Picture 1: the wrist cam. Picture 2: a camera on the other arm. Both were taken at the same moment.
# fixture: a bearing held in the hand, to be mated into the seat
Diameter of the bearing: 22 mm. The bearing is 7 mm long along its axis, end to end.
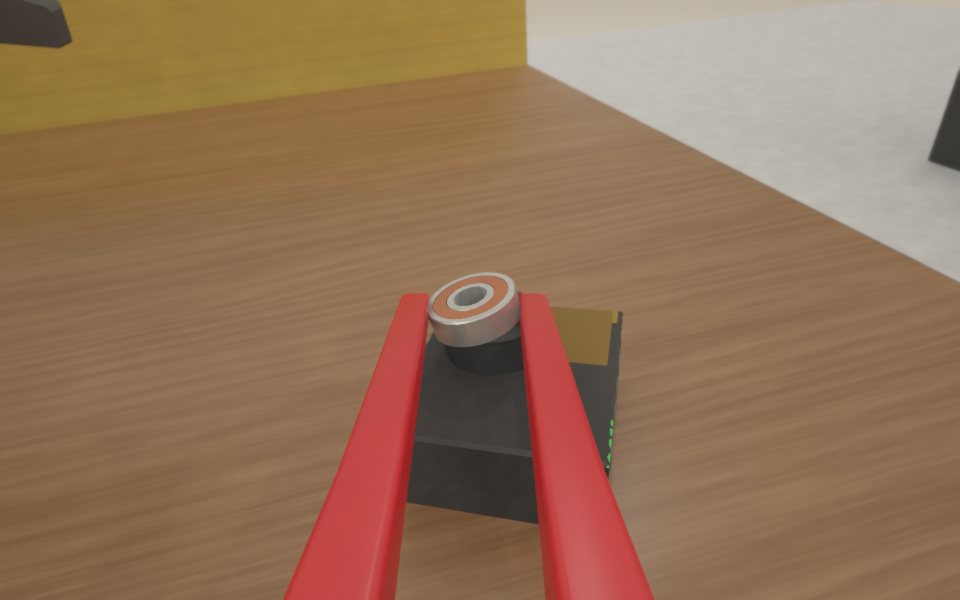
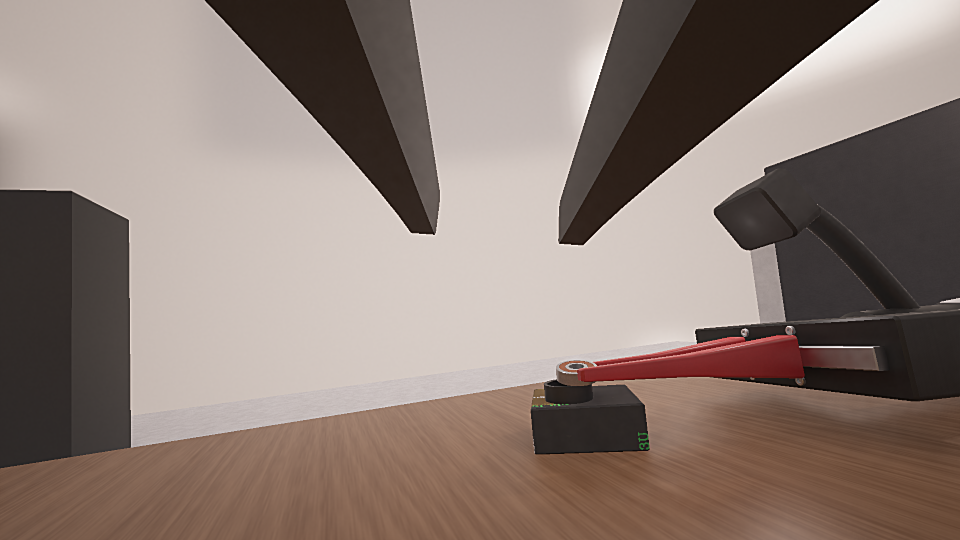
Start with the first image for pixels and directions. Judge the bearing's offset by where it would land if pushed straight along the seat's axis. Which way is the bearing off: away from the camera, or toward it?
toward
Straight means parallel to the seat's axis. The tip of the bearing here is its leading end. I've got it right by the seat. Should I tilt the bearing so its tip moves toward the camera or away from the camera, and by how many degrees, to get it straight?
Tip away from the camera, 2°
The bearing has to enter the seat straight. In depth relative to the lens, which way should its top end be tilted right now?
Toward the lens
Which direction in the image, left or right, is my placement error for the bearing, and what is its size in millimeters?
Left, 4 mm
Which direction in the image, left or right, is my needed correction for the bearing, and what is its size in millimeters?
Right, 4 mm
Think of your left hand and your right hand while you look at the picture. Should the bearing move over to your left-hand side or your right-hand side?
It should move over to the right-hand side.
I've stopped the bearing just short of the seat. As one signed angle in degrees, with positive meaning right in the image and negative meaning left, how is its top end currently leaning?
-11°
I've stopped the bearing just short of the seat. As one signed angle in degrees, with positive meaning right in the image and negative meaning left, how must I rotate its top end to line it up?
11°
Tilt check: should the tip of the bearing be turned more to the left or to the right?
left
